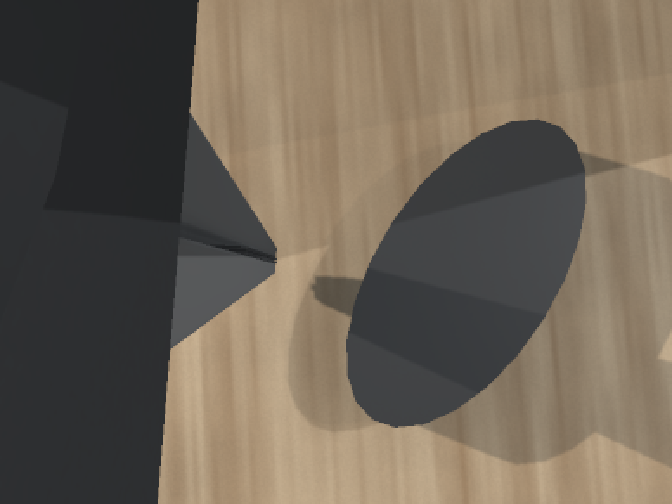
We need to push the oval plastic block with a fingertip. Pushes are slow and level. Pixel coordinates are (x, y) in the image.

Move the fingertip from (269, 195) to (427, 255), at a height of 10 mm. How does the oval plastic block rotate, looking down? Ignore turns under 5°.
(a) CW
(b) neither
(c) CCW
b
